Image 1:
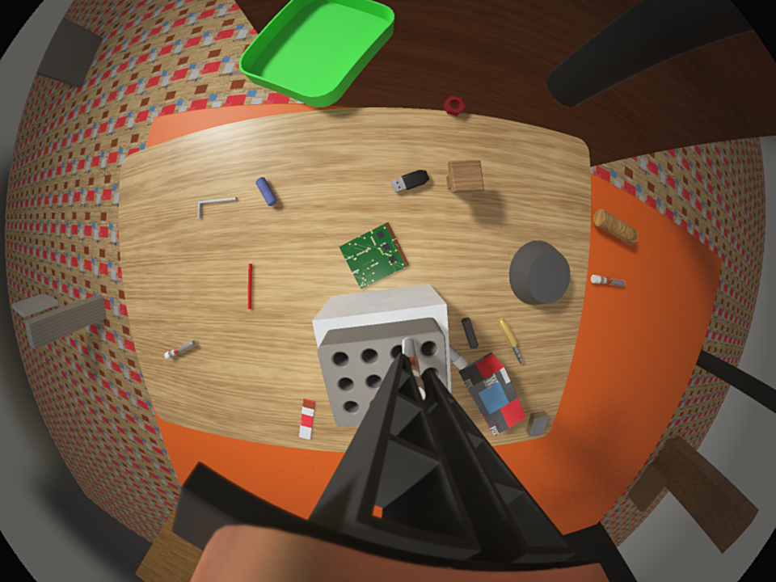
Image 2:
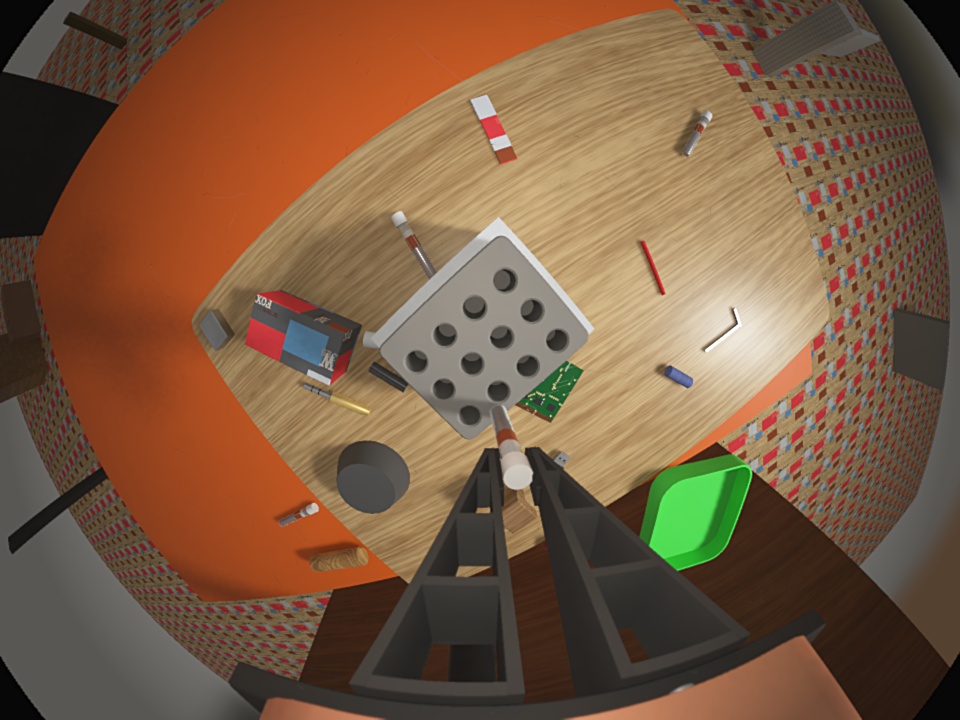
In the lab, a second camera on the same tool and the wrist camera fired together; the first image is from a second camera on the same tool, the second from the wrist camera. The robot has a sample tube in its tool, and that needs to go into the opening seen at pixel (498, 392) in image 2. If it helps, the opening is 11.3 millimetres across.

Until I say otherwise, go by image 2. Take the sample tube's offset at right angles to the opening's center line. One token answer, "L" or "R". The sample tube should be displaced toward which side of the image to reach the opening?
R

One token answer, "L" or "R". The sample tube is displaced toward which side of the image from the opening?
L

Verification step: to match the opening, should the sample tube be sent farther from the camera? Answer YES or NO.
NO

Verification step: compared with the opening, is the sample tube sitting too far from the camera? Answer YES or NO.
YES

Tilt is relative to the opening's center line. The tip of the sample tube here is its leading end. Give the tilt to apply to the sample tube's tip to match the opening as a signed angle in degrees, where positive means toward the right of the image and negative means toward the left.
+3°
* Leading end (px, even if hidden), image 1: [408, 342]
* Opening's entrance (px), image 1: [399, 353]
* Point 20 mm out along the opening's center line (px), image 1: [401, 366]
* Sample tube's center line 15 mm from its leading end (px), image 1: [409, 351]
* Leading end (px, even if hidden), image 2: [497, 411]
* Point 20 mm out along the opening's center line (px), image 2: [500, 406]
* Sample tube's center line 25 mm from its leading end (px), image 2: [503, 430]
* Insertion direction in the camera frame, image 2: [-0.01, -0.26, 0.97]
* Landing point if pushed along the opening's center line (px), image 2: [497, 410]
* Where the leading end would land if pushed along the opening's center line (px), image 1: [408, 341]

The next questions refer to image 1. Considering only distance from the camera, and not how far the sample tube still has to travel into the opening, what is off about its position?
It is too close to the camera
